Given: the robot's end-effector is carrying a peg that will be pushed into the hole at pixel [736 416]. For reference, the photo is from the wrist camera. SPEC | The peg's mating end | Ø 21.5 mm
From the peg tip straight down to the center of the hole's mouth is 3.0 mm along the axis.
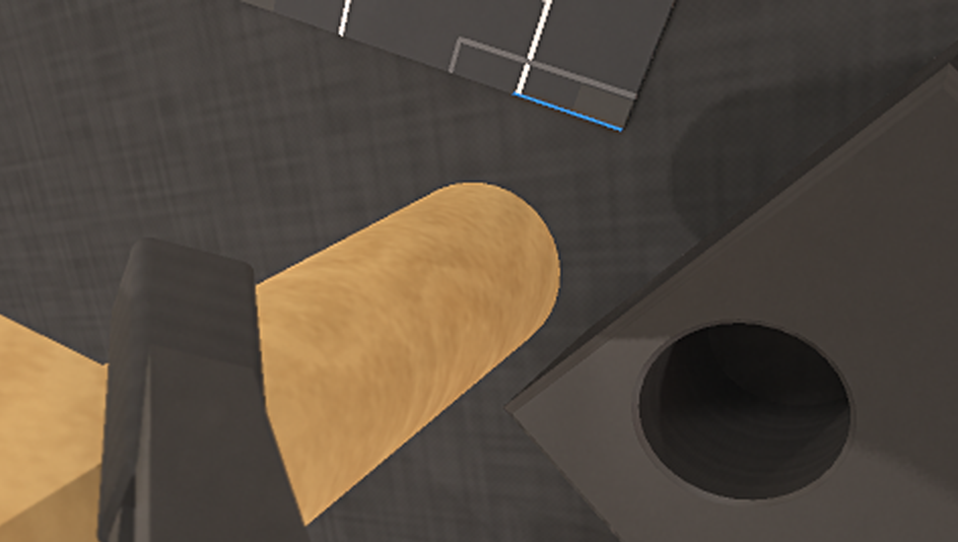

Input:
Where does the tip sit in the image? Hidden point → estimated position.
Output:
x=479, y=266
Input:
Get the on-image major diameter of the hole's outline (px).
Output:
212 px
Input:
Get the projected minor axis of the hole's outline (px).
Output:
175 px
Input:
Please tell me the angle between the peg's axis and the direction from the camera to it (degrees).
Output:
28.7 degrees
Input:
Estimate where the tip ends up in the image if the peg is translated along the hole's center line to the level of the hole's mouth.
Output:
x=490, y=259
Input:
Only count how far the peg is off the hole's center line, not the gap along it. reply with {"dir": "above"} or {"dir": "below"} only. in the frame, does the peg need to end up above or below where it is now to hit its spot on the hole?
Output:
{"dir": "below"}
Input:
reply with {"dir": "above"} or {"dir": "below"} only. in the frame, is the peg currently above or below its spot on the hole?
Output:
{"dir": "above"}
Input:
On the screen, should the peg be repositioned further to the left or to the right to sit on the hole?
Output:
It should be repositioned further to the right.
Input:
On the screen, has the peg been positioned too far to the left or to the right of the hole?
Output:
It has been positioned too far to the left.
